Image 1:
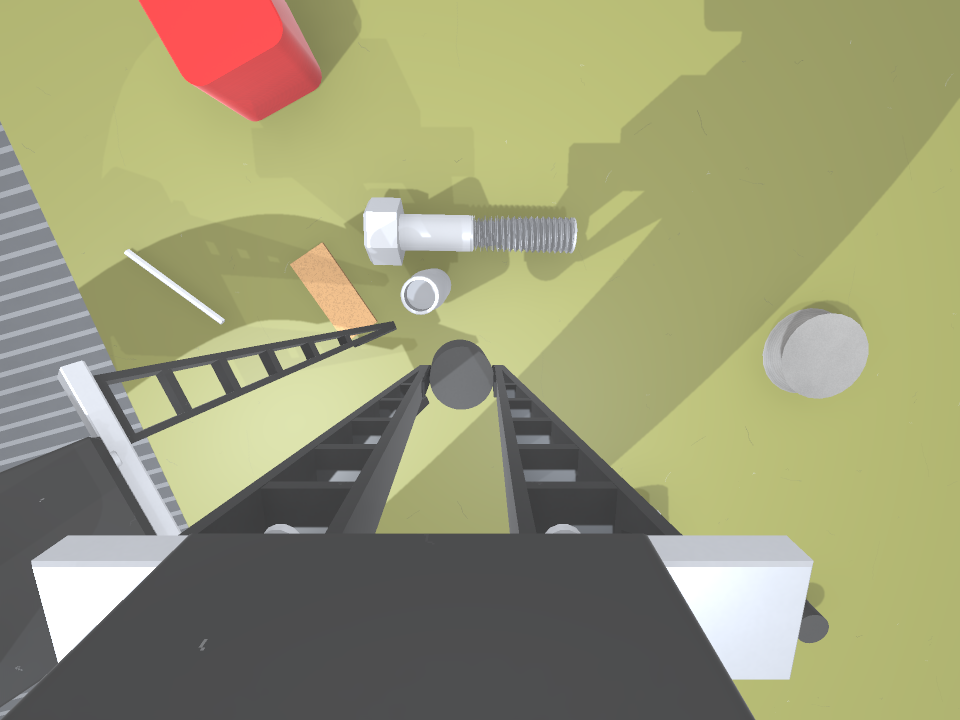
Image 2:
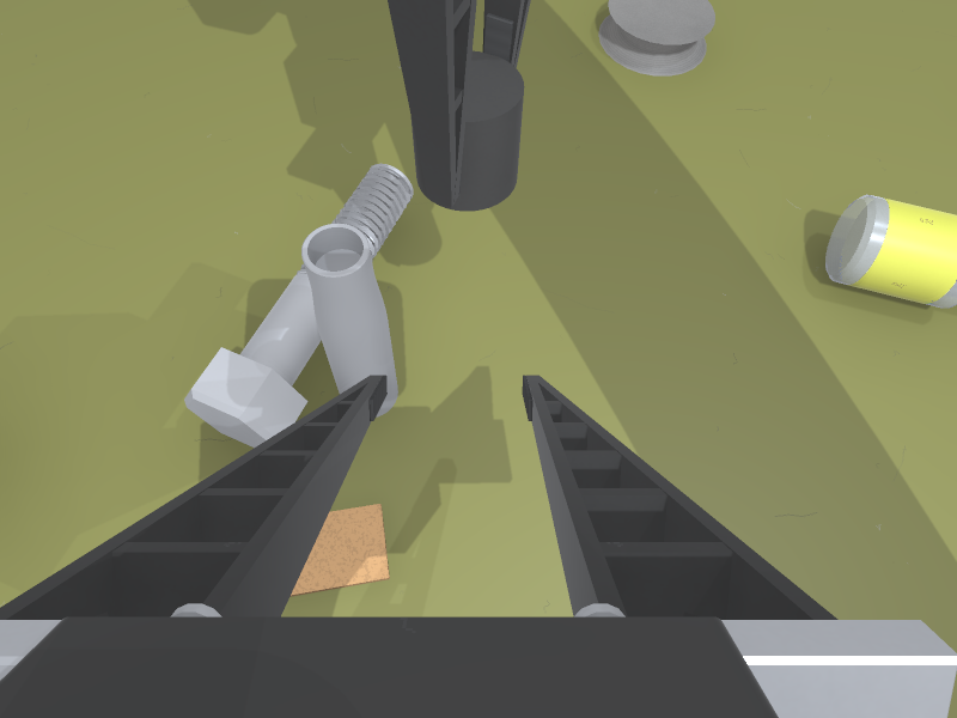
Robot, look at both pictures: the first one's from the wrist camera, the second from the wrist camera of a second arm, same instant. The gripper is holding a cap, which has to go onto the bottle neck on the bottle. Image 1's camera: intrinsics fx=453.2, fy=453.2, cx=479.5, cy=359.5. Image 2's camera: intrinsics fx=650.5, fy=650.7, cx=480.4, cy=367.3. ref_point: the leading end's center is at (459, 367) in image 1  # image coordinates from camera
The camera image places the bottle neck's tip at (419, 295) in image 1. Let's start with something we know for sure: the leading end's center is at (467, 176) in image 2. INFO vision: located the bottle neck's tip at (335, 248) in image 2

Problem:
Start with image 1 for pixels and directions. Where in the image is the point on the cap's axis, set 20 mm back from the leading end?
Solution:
(461, 376)
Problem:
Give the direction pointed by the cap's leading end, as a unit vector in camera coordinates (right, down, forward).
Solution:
[-0.08, -0.15, 0.99]
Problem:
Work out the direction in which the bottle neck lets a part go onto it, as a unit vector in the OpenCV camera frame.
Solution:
[-0.02, -0.22, 0.98]
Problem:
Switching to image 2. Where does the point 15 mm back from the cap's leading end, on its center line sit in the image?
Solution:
(466, 118)
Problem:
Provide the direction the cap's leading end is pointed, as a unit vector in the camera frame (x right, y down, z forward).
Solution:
[-0.01, 0.53, 0.85]
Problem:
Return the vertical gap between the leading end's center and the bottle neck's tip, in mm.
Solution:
19.8 mm
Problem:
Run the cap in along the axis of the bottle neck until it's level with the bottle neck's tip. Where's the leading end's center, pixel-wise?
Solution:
(464, 233)
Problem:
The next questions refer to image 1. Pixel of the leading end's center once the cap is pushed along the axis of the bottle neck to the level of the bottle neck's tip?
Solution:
(460, 356)
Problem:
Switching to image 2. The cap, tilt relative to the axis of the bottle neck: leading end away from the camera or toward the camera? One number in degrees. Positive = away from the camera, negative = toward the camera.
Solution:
-5
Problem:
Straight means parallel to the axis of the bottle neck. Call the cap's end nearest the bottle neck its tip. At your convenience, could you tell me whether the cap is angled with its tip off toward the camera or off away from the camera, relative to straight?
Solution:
Toward
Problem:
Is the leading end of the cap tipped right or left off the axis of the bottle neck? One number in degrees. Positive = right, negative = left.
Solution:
1
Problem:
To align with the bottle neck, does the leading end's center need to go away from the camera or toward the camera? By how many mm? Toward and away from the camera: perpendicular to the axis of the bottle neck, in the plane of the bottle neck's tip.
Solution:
Toward, 1.7 mm
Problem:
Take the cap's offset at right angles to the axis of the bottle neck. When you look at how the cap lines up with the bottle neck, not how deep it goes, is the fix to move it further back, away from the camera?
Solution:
No
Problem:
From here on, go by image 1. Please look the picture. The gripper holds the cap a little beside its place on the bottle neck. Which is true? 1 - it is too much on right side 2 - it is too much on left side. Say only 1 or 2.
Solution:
1
